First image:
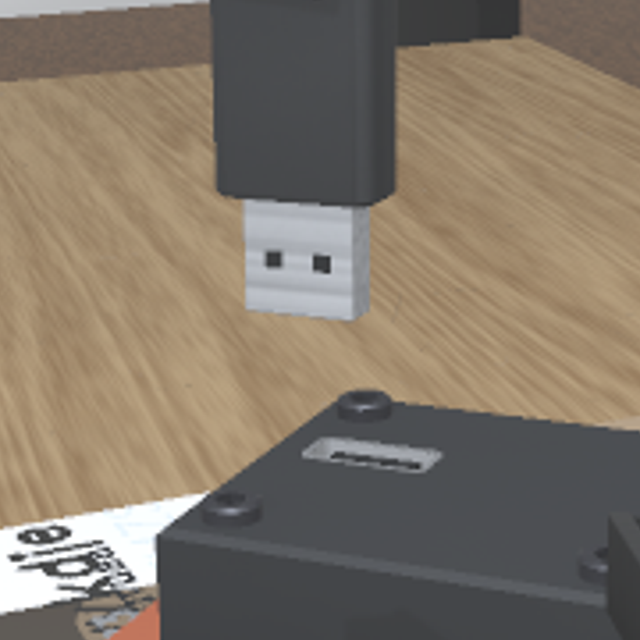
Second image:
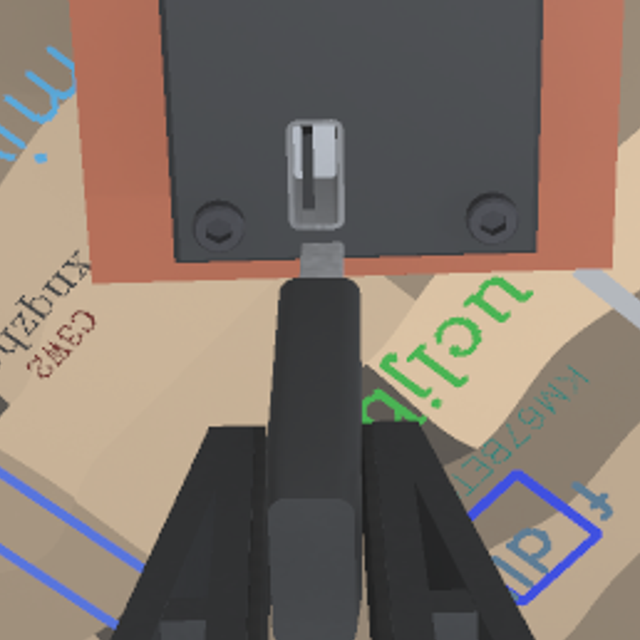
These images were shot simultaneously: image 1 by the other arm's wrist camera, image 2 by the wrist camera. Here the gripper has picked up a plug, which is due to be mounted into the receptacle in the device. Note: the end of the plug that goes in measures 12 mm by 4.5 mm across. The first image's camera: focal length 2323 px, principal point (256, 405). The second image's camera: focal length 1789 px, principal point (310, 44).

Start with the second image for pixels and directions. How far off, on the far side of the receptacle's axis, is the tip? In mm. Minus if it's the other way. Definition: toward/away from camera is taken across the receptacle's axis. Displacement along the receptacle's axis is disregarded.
6.6
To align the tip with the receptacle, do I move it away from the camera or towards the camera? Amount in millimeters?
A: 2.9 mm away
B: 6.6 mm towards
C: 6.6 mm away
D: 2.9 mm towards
B
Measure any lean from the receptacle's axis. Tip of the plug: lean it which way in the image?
Left
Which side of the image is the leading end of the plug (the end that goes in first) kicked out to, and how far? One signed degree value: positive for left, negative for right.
-2°
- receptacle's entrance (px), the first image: (372, 454)
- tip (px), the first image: (307, 311)
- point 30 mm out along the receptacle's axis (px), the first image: (364, 168)
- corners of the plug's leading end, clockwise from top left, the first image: (244, 311), (264, 300), (370, 311), (352, 322)
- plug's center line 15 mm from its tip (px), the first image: (305, 165)
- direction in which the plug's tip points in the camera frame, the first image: [0.02, 0.96, 0.29]
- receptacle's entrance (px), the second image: (315, 175)
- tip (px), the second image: (323, 290)
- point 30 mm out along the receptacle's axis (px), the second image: (321, 310)
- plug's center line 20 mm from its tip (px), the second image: (319, 393)
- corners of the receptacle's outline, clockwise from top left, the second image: (291, 125), (337, 124), (339, 223), (295, 224)
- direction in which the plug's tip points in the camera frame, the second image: [0.03, -0.38, 0.92]
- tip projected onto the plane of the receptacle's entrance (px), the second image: (320, 225)
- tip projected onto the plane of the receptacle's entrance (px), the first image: (312, 448)
